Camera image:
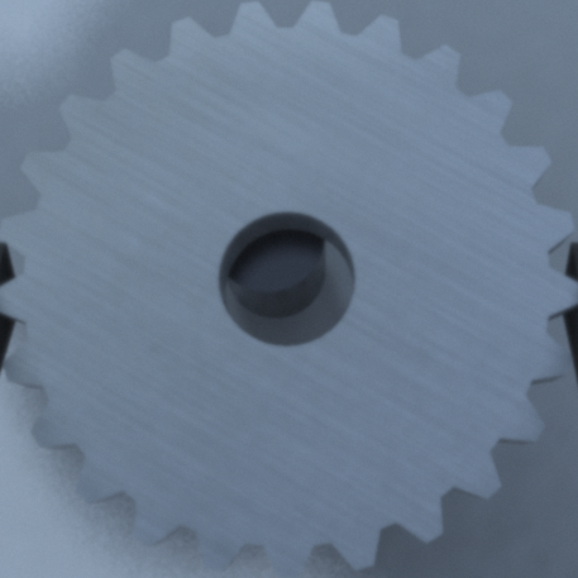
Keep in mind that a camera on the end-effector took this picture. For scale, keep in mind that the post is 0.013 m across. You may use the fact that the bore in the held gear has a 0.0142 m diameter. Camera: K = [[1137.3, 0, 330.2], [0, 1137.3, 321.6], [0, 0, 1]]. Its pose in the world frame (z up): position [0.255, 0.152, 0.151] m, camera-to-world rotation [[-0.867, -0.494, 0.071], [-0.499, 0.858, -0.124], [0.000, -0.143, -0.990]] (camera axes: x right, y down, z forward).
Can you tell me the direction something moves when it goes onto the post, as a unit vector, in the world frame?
[0.00, 0.00, -1.00]
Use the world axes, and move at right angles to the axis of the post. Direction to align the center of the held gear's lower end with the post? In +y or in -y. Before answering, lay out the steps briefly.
Move right ≈ -2.6 mm, along [-0.87, -0.50, 0.00]
Move down in the image ≈ -6.7 mm, along [-0.50, 0.87, 0.00]
y: -2.6 × -0.5 + -6.7 × 0.87 = -4.5 mm
So: -y
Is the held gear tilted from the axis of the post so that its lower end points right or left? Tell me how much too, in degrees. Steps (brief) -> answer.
Lower end at (289, 291)
10 mm back along its center line: (286, 275)
If it were straight, that would be at (286, 275)
The difference has a component of 0.0 px right
At about 9.81 px/mm, that's 0.0 / 9.81 = 0.0 mm
Its upper end leans asin(0.0 / 10) = 0° that way
So: 0°
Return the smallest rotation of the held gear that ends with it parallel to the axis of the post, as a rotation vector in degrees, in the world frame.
[0, 0, 0]
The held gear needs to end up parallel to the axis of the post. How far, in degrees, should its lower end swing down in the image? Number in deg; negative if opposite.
0
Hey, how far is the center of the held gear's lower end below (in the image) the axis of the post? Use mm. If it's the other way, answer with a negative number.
6.7
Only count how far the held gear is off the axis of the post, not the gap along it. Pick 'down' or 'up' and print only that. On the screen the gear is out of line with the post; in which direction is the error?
down
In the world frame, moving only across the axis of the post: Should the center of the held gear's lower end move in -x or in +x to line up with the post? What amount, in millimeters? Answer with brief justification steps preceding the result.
Move right ≈ -2.6 mm, along [-0.87, -0.50, 0.00]
Move down in the image ≈ -6.7 mm, along [-0.50, 0.87, 0.00]
x: -2.6 × -0.87 + -6.7 × -0.5 = 5.6 mm
So: 5.6 mm +x
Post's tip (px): (267, 235)
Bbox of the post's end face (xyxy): [210, 179, 324, 291]
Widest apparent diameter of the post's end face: 115 px
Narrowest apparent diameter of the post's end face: 112 px
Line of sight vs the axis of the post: 13°
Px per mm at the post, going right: 8.9
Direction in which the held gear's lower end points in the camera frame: [0.00, 0.14, 0.99]
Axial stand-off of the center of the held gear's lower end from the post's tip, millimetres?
Hard to tell from nearly end-on: about 0 to 9 mm. A side view would settle it.
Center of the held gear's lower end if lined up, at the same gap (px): (266, 232)
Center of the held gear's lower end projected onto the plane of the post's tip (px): (290, 294)
